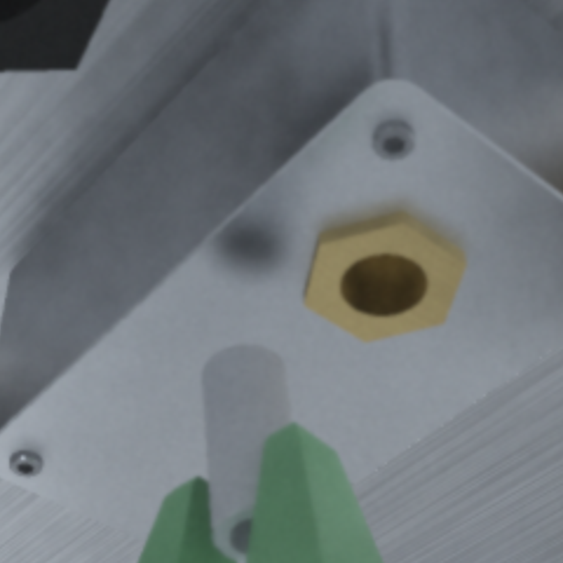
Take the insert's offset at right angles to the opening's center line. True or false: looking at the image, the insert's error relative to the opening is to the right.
False
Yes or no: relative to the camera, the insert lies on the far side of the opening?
Yes
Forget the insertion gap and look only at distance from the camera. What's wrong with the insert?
Too far from the camera.
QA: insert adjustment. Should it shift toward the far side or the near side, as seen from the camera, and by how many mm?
Near side, 5 mm
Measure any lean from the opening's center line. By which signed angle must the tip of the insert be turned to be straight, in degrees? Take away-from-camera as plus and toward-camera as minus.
-4°
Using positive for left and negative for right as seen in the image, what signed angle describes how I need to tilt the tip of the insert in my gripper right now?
-6°
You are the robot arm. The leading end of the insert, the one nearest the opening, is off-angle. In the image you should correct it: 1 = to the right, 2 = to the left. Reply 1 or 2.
1
